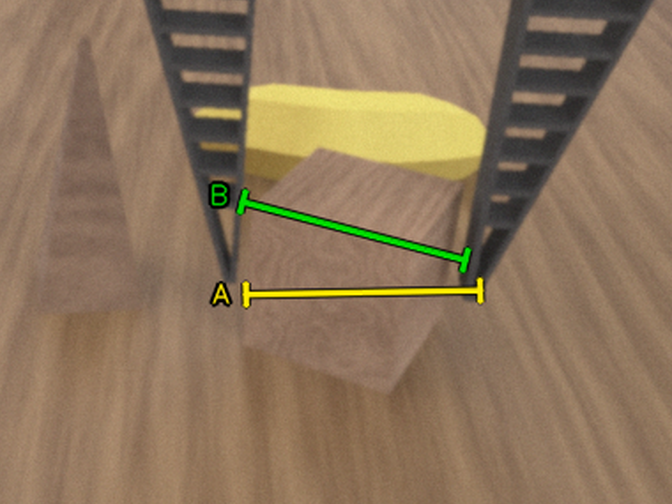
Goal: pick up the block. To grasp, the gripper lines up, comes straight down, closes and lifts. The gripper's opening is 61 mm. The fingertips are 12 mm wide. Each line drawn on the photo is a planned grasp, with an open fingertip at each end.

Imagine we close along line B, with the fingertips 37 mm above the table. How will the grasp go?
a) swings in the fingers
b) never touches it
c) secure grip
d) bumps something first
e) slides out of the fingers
c
